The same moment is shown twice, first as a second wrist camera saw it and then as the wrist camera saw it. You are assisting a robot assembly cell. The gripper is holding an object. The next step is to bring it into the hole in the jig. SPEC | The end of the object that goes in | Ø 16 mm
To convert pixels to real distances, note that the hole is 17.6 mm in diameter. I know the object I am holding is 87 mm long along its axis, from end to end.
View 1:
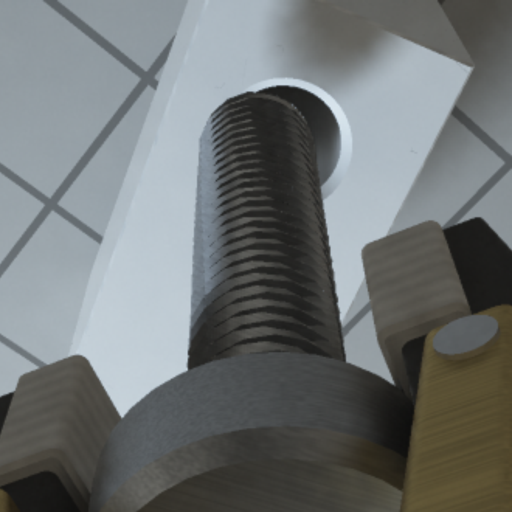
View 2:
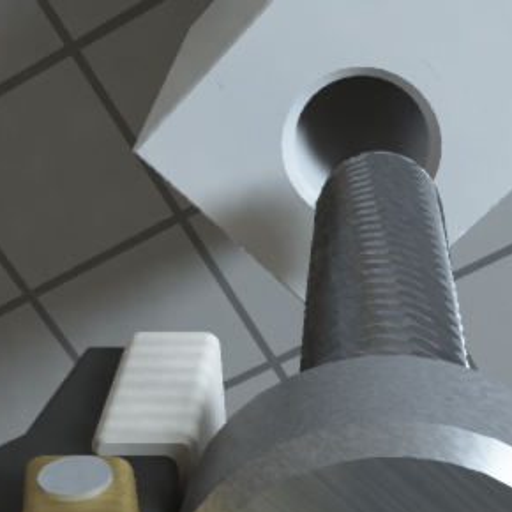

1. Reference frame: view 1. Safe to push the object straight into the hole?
Not yet. Tilt the object's back end 3° toward the camera, pivoting on its tip. Move the object 3.7 mm right and 3.8 mm away from the camera. Then slide it straight in.
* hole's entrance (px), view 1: x=282, y=148
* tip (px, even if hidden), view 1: x=256, y=145
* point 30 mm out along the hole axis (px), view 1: x=288, y=231
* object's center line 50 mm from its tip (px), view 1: x=265, y=338
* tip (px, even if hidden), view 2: x=379, y=212
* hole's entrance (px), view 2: x=361, y=148
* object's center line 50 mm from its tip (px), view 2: x=384, y=388
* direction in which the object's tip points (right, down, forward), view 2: [-0.01, -0.52, 0.86]
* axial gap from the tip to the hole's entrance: 9.4 mm
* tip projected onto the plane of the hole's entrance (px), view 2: x=378, y=185
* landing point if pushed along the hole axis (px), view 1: x=256, y=123

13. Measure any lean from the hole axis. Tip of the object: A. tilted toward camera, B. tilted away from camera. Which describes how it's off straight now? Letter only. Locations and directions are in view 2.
B

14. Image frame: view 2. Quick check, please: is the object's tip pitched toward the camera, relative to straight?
No
